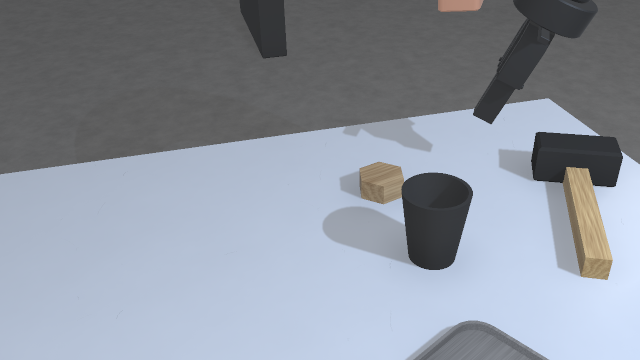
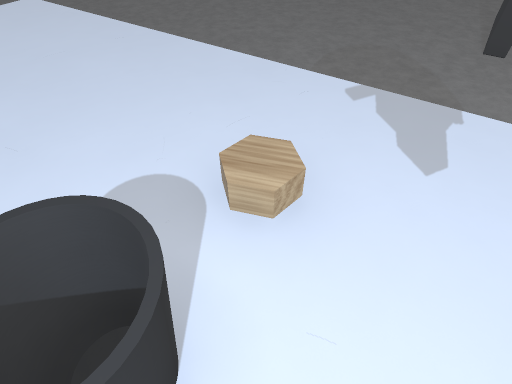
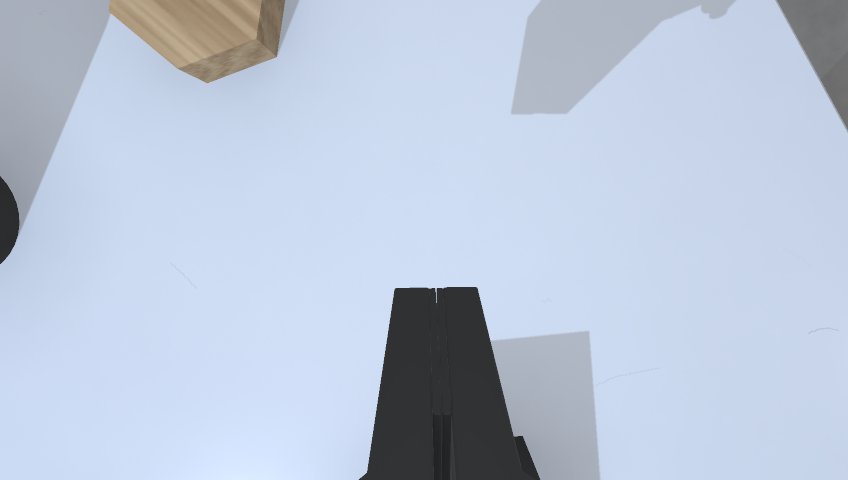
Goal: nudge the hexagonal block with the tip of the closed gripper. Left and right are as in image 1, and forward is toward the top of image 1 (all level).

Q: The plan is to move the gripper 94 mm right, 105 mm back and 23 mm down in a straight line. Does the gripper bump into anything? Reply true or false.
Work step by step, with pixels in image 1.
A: Path of the gripper's tip: (482, 116) to (603, 183)
Height above the table: 68 mm to 44 mm
Nothing is in the way.
Answer: false
